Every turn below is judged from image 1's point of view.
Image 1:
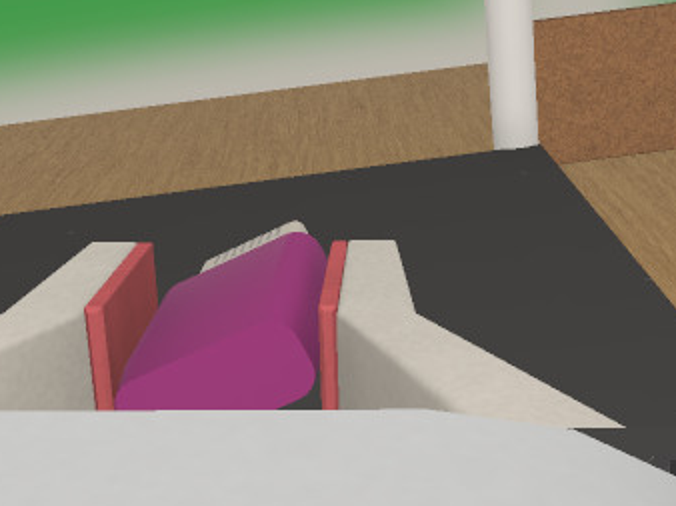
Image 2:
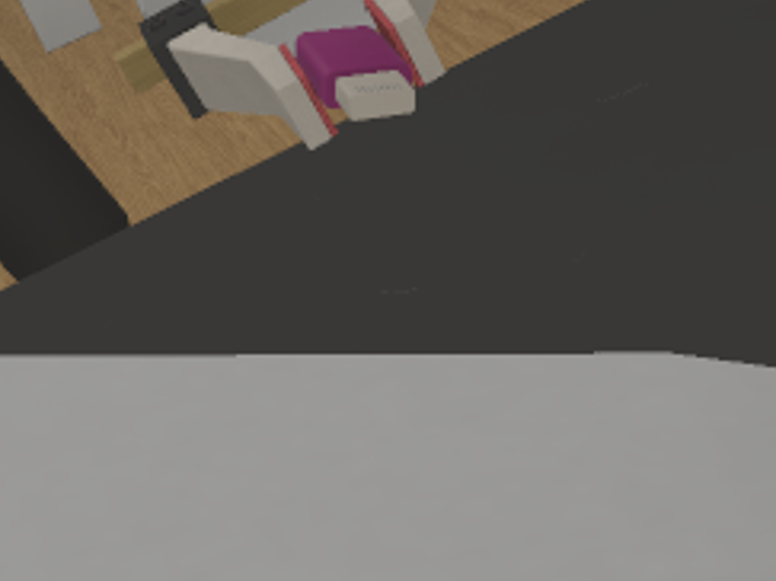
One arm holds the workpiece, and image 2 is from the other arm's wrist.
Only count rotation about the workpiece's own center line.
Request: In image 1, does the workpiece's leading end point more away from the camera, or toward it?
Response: away

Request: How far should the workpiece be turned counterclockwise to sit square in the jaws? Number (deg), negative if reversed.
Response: -24.8
